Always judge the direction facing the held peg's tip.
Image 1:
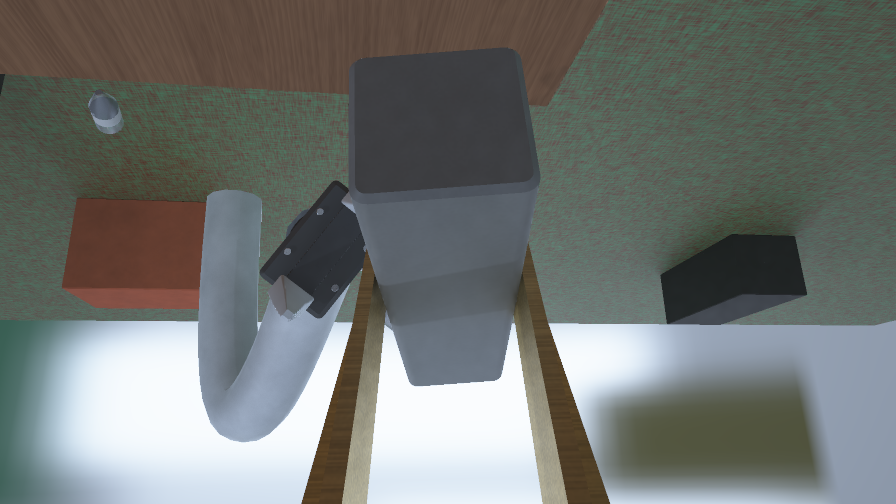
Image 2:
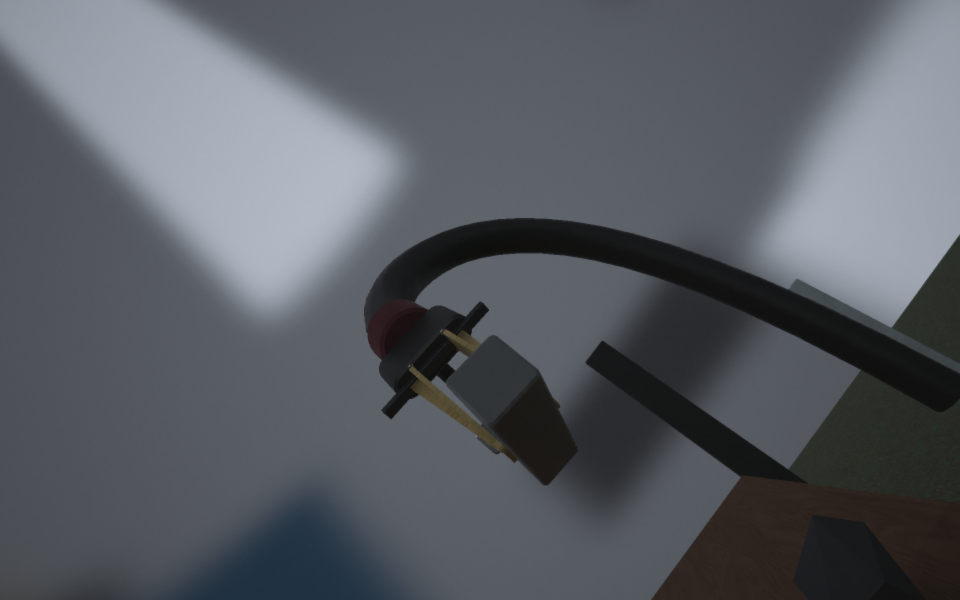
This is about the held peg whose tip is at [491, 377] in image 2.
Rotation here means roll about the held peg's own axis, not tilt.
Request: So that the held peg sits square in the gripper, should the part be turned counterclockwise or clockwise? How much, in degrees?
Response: 3° counterclockwise

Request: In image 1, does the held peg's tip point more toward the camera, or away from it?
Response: Away

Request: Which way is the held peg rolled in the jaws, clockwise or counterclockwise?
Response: Clockwise
